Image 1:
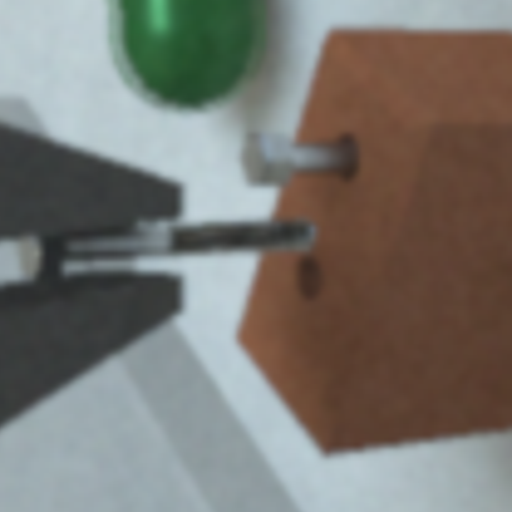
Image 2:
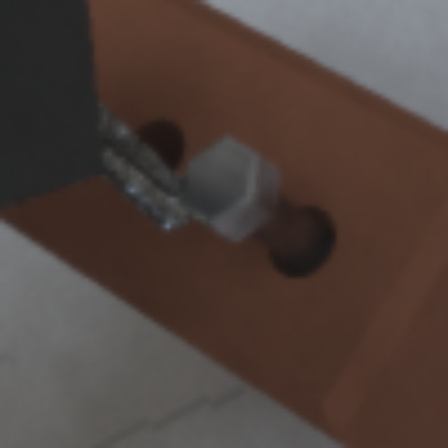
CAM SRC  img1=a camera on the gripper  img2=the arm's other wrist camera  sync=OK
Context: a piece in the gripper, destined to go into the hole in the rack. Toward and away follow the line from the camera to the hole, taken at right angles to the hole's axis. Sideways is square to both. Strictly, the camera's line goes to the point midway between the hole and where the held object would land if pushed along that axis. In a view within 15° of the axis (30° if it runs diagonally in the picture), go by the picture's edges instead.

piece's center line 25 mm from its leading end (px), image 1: (39, 247)
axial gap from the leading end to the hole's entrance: 3 mm
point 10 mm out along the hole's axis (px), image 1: (215, 284)
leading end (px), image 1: (308, 233)
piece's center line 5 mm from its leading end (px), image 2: (132, 168)
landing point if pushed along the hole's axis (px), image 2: (204, 228)
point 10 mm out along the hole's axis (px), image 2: (64, 88)
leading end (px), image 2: (175, 208)
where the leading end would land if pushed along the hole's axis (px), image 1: (339, 232)
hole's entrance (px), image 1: (309, 277)

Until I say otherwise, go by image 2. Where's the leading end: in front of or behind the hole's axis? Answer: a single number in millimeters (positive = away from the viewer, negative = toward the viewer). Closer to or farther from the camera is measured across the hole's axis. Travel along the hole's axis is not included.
-6

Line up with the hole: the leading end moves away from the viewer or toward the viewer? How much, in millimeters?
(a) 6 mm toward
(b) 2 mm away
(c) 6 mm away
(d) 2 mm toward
c
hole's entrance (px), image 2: (153, 153)

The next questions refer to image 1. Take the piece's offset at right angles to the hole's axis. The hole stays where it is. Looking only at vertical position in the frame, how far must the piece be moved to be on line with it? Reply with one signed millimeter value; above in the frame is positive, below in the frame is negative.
-4 mm

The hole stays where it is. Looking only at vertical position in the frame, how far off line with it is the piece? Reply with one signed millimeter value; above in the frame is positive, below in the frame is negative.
+4 mm

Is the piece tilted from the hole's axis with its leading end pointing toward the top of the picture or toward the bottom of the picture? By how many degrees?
0°

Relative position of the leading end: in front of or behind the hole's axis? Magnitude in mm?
in front, 6 mm

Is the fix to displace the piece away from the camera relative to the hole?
Yes
